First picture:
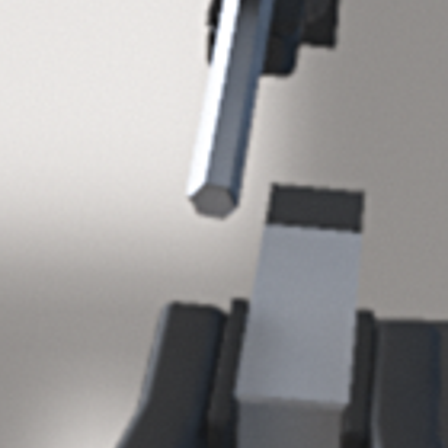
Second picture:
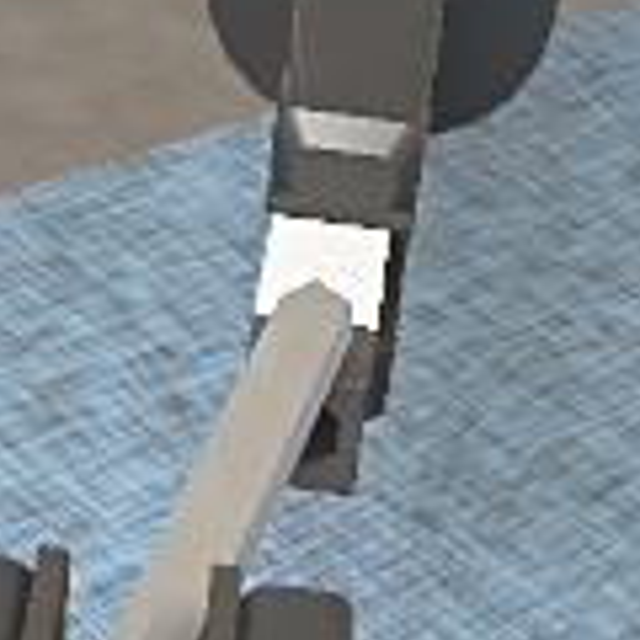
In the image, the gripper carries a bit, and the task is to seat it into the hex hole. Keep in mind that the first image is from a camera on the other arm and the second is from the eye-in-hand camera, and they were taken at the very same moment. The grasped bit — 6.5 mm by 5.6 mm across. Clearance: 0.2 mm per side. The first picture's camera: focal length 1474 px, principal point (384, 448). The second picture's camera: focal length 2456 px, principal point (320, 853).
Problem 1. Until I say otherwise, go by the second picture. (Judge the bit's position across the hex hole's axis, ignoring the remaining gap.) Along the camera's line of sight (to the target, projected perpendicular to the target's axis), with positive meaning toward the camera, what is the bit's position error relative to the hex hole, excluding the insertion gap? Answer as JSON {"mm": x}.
{"mm": 12.9}
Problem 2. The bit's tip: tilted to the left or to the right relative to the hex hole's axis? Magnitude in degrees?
right, 9°
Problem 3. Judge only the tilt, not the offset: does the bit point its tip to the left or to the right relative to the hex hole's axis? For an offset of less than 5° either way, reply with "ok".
right
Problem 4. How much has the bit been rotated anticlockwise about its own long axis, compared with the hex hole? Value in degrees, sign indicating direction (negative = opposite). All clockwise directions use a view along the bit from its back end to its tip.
7
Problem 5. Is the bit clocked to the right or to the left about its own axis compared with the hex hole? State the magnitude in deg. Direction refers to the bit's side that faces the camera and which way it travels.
left, 7°
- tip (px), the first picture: (212, 203)
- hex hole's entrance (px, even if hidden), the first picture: (316, 220)
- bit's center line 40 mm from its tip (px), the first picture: (247, 10)
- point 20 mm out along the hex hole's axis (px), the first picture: (327, 135)
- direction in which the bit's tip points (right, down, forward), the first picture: [-0.05, 0.78, -0.62]
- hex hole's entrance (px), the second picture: (299, 435)
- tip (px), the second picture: (317, 313)
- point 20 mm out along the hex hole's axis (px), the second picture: (276, 582)
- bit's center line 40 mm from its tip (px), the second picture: (175, 613)
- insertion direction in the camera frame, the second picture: [0.08, -0.69, 0.72]
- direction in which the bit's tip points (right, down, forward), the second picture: [0.23, -0.66, 0.72]
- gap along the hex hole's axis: 2.0 mm
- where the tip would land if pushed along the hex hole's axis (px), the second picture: (319, 299)
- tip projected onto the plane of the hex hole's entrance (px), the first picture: (210, 213)
